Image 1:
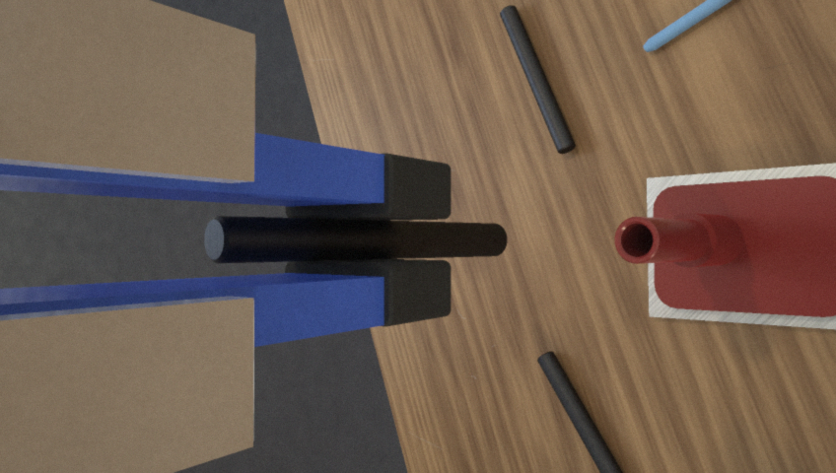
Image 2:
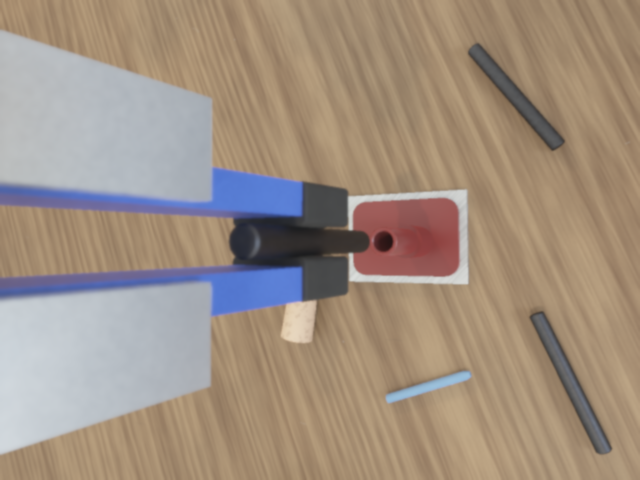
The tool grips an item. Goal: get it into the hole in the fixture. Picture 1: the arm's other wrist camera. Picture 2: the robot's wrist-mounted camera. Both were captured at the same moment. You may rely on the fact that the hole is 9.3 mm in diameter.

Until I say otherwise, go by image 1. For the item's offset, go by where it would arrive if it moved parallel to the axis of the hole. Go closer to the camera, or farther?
Closer.

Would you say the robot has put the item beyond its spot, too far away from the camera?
Yes

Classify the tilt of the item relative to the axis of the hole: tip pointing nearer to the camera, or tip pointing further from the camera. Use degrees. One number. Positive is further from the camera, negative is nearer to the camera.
-2

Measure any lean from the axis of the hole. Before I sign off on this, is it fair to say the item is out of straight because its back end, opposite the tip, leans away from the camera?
Yes
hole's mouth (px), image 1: [635, 240]
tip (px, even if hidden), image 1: [495, 239]
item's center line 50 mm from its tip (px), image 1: [317, 239]
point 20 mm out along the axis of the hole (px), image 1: [599, 240]
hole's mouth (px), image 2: [382, 241]
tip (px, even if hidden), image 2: [360, 241]
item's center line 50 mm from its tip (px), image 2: [289, 241]
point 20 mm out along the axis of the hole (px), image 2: [366, 241]
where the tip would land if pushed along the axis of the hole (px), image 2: [403, 241]
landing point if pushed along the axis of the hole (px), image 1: [604, 239]

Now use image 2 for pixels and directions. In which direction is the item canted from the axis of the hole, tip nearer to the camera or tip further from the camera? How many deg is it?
further, 2 degrees
